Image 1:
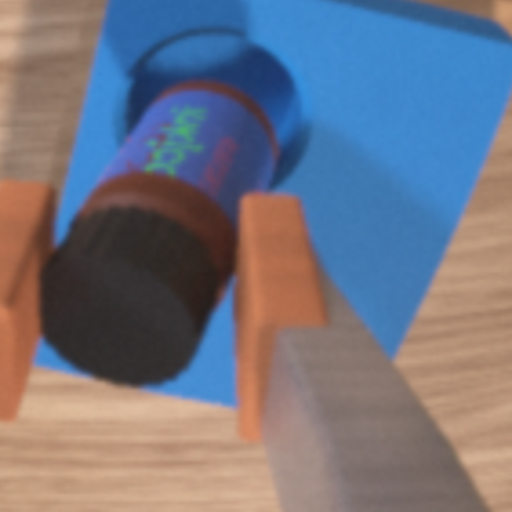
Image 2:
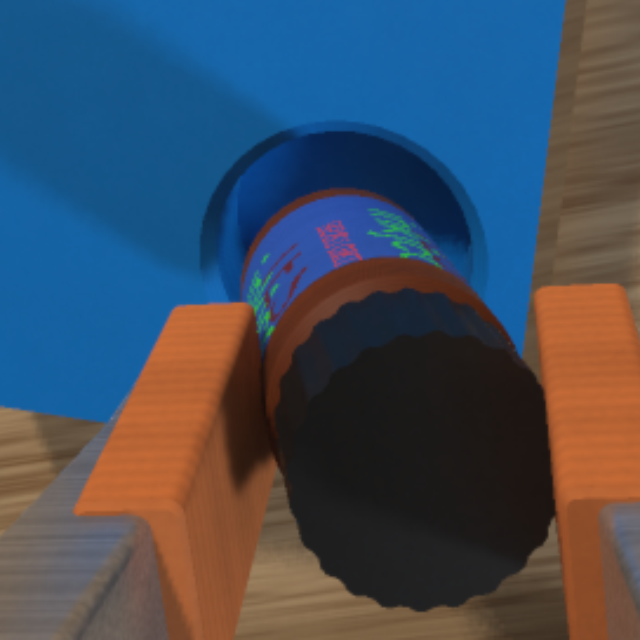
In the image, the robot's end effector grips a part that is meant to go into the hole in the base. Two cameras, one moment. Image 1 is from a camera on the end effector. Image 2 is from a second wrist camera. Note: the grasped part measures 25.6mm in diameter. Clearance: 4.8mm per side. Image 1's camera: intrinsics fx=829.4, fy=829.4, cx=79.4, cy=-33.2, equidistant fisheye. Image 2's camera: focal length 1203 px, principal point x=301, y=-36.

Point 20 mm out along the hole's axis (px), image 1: x=215, y=170
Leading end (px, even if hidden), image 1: x=212, y=138
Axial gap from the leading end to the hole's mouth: 7 mm
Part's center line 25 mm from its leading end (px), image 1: x=173, y=211
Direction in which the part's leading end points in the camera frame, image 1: [0.38, -0.30, 0.87]
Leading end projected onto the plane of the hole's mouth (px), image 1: x=211, y=122
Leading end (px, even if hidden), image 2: x=338, y=282
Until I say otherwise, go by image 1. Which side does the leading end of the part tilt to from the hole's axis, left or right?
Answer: Right
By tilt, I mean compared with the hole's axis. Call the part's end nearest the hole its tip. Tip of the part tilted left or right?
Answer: Right
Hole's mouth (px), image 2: x=341, y=260
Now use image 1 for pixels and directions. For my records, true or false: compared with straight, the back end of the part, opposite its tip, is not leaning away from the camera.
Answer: False
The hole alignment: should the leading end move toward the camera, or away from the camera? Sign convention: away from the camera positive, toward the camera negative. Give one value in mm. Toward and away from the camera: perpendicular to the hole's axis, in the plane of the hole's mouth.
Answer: 0
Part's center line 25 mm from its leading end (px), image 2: x=371, y=351
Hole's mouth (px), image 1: x=213, y=122
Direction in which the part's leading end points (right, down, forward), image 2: [-0.11, -0.04, 0.99]
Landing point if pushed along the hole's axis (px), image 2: x=343, y=260
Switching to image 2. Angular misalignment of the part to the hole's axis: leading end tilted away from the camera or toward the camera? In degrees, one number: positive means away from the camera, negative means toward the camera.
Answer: 10
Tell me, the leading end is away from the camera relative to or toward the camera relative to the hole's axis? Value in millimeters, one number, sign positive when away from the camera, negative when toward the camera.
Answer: 0
